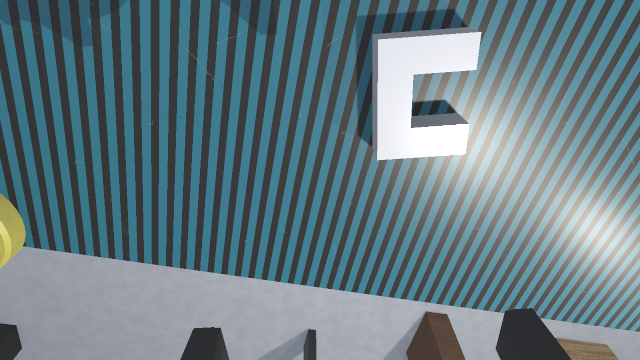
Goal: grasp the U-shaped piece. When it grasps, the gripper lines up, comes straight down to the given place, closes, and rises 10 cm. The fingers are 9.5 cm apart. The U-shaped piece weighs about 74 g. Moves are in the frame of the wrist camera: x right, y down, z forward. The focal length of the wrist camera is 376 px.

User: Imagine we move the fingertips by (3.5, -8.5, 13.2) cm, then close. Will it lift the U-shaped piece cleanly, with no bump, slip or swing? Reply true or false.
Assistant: false

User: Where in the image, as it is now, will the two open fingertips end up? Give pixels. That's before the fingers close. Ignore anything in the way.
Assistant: (323, 141) and (459, 132)

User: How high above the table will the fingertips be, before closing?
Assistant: 1.8 cm
